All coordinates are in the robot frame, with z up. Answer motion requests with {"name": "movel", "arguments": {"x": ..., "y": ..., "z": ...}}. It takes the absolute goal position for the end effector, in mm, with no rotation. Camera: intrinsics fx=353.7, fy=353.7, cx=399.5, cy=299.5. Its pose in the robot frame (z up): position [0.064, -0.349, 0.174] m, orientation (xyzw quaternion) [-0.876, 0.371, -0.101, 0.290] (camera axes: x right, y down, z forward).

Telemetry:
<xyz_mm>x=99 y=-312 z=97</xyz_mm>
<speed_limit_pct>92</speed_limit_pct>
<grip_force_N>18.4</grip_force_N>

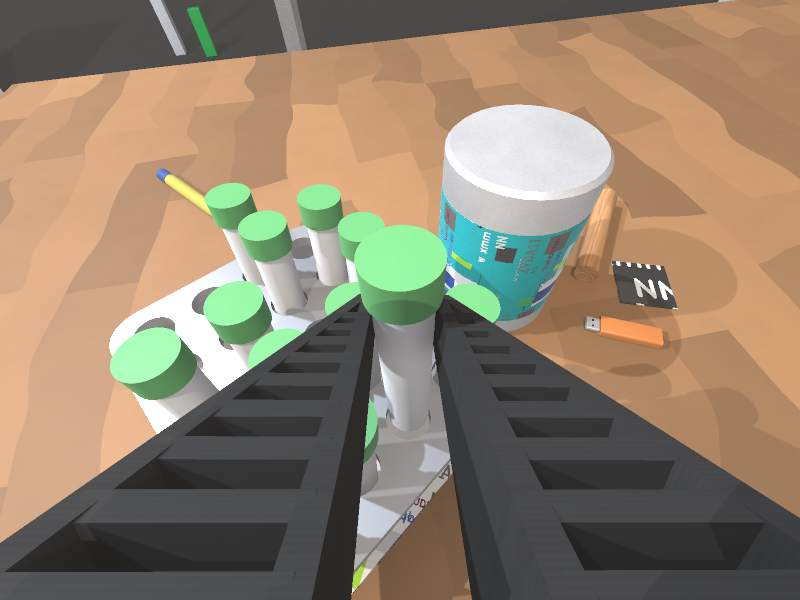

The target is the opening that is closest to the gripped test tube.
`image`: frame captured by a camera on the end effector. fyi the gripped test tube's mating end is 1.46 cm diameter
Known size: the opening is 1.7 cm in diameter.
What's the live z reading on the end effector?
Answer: 97
